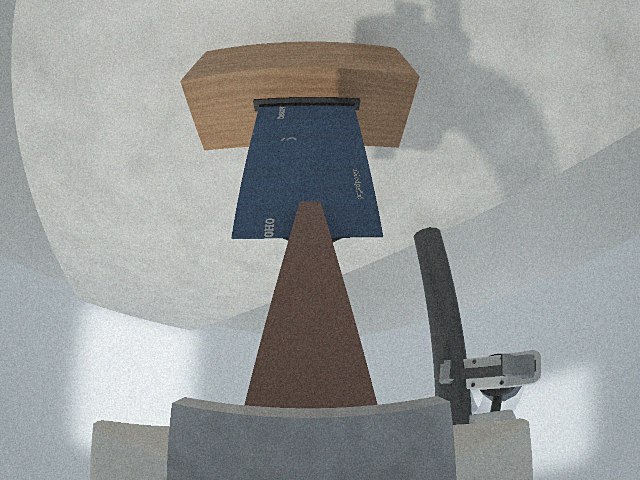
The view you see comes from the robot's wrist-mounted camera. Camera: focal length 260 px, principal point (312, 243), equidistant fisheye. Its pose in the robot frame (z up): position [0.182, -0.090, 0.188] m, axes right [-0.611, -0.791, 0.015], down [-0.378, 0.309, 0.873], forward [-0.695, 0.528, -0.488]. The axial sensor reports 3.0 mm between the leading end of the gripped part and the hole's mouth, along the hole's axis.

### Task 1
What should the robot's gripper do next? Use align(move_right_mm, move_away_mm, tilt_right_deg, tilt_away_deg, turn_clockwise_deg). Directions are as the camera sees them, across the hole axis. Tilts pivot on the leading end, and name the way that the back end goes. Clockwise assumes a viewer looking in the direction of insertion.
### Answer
align(0.1, 0.0, 0, 0, 0)
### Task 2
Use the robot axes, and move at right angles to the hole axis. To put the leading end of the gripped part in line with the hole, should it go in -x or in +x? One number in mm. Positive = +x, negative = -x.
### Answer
0
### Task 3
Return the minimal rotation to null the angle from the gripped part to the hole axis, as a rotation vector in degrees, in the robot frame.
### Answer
[0, 0, 0]
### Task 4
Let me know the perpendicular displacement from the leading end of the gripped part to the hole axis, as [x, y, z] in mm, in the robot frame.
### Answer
[0.0, -0.1, 0.0]
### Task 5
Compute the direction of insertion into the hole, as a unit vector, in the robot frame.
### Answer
[0.00, 0.00, -1.00]
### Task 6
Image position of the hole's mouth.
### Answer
(306, 103)
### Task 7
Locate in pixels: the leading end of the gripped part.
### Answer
(306, 106)
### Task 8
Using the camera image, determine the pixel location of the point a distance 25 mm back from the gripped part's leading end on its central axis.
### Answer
(306, 131)
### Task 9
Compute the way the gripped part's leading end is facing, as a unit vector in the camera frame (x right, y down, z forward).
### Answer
[-0.02, -0.87, 0.49]
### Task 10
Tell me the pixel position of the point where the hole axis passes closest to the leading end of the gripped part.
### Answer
(306, 106)
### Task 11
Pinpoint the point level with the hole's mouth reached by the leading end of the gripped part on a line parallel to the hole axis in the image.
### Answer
(306, 103)
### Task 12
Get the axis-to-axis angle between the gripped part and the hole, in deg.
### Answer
0.2
